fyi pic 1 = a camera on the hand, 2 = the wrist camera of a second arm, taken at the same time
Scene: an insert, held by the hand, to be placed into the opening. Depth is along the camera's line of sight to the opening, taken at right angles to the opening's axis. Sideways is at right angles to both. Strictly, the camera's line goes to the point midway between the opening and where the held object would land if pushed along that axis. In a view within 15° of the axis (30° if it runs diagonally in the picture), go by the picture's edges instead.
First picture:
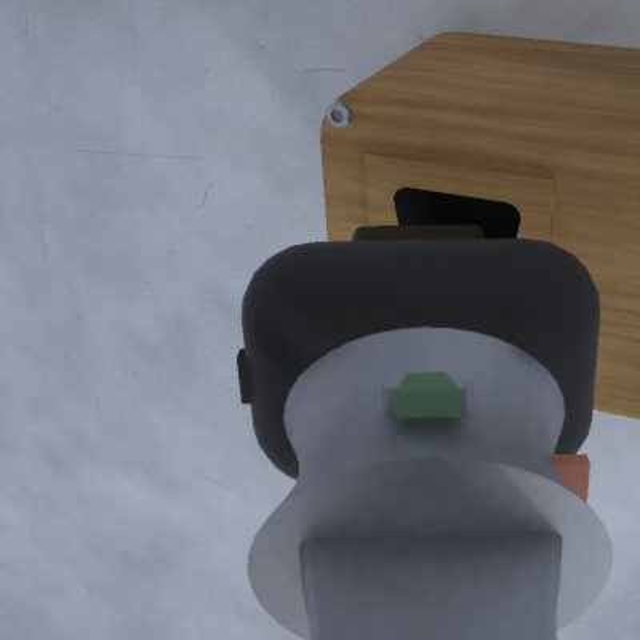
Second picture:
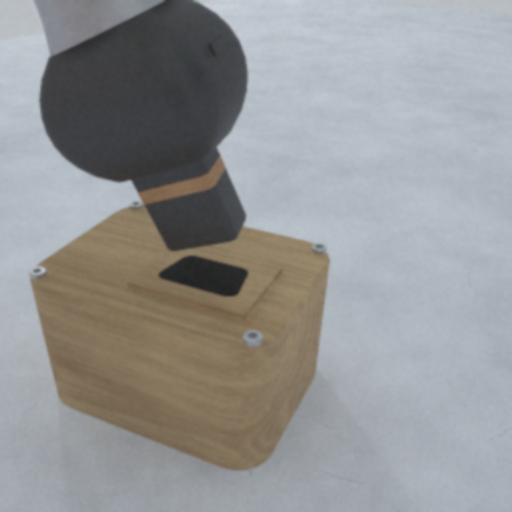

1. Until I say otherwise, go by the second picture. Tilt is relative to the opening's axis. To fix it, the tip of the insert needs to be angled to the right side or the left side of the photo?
It needs to be angled to the left side.
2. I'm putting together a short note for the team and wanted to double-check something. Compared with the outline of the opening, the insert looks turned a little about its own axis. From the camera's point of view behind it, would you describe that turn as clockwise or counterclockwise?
Counterclockwise
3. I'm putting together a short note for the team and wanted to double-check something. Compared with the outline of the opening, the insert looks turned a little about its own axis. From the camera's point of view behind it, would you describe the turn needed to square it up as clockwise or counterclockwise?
Clockwise
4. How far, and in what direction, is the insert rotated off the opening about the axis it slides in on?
1.5 degrees counterclockwise
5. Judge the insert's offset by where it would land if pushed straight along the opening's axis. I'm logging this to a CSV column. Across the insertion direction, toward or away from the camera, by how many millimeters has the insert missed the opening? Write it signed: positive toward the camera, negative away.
2
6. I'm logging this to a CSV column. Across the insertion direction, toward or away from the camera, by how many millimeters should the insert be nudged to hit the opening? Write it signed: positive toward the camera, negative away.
-2
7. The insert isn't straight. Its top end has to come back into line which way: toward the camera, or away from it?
toward
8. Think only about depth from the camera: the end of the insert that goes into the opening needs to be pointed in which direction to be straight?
Away from the camera
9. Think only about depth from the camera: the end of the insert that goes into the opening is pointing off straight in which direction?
Toward the camera
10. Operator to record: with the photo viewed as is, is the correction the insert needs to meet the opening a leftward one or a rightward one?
Leftward
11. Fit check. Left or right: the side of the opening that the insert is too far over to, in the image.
Right
